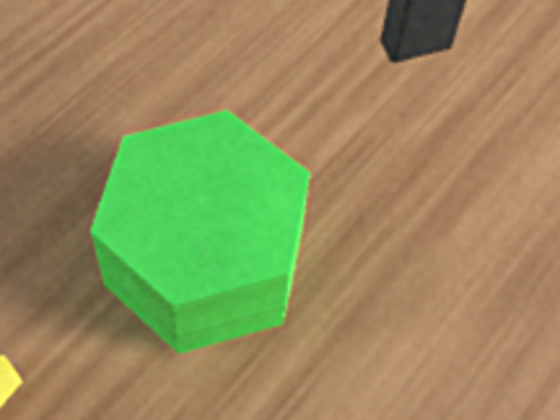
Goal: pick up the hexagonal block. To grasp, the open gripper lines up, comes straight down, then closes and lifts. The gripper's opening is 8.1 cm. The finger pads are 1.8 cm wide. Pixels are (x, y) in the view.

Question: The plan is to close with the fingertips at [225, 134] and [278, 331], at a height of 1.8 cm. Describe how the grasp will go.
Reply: It's held firmly, and lifts cleanly.
